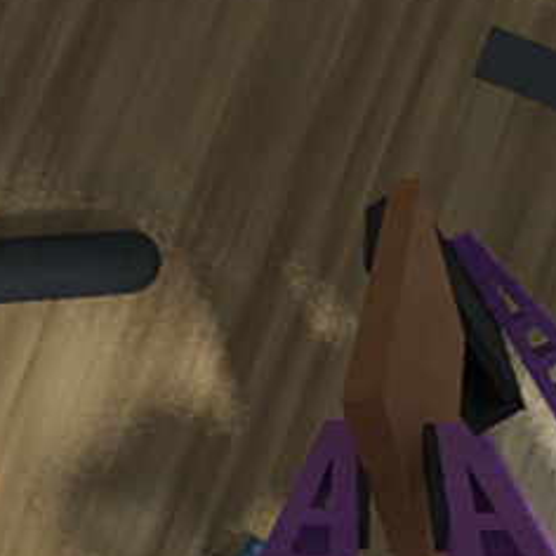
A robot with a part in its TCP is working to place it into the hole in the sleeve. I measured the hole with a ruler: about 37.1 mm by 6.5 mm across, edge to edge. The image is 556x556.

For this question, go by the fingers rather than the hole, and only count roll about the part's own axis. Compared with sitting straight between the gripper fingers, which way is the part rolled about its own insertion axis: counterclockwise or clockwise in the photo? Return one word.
counterclockwise
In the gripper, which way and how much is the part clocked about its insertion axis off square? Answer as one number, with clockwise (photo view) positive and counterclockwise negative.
-17°
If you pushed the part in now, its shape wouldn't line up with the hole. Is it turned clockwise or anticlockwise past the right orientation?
It's turned clockwise past it.
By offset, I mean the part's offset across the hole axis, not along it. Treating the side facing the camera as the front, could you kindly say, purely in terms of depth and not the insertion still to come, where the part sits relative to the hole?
In front of it
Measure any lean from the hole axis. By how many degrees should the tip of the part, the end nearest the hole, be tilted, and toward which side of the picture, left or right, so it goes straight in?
9° to the left
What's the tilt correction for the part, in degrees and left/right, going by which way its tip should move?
9° left
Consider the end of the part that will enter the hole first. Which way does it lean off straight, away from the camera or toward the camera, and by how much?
Toward the camera, 11°
